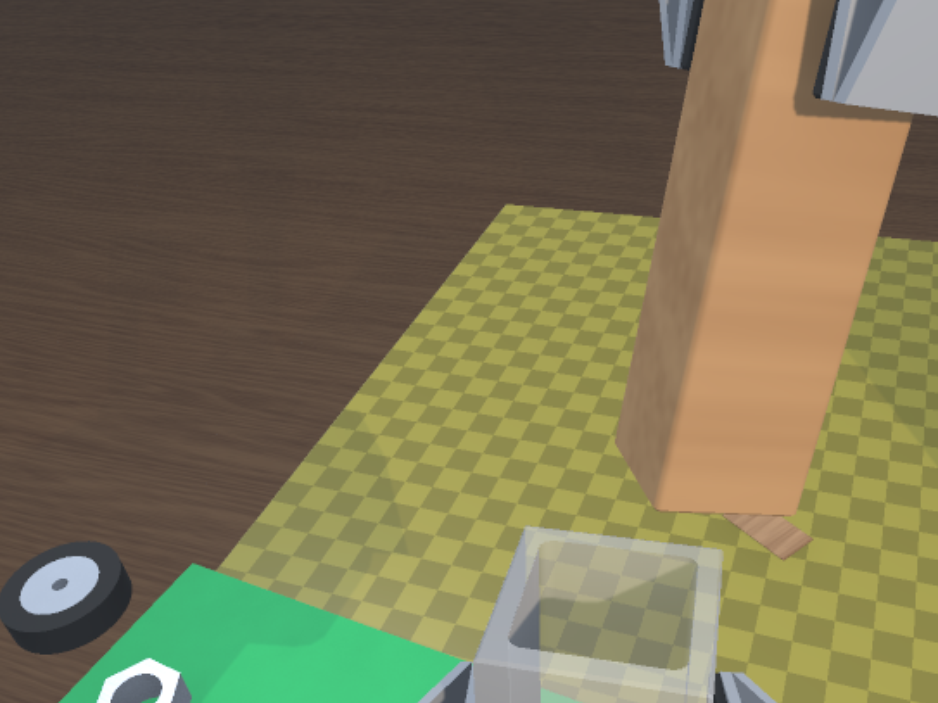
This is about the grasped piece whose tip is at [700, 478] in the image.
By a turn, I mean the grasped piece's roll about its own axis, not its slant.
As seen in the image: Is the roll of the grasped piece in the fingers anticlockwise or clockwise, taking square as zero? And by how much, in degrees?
14° clockwise

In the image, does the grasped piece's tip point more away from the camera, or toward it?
away

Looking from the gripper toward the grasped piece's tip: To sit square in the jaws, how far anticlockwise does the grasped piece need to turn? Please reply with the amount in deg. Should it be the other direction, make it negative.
14

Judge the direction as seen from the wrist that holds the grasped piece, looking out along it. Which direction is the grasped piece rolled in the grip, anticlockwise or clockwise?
clockwise

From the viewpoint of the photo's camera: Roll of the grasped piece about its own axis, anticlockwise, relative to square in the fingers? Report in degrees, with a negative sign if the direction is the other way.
-14
